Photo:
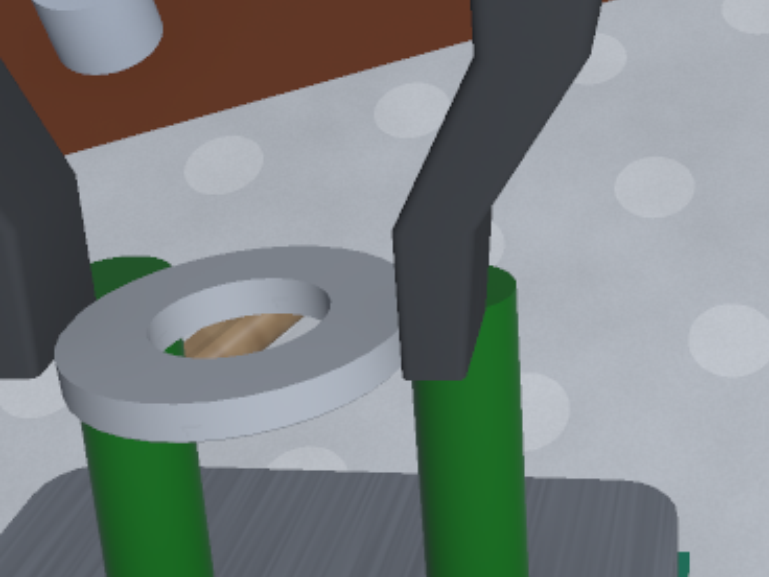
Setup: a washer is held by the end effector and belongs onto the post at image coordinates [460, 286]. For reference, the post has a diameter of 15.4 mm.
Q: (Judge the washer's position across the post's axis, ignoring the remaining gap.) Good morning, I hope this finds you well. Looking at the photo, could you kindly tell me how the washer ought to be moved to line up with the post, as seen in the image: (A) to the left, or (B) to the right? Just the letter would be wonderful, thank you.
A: B

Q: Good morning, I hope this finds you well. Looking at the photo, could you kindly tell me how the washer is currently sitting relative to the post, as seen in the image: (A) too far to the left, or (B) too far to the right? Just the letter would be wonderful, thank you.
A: A

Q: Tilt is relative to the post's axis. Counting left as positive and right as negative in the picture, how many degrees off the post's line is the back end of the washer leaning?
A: 3°

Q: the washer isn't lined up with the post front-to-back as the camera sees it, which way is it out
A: forward, toward the camera

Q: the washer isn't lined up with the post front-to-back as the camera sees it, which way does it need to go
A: back, away from the camera

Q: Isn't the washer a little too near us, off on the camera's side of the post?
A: Yes
